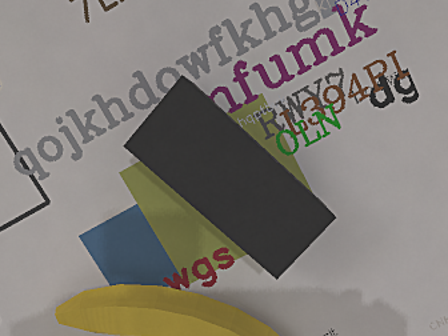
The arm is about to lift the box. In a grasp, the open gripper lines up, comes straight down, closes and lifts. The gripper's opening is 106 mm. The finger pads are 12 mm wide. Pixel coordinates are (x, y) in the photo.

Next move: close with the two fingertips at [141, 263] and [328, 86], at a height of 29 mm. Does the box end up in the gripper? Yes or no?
Yes
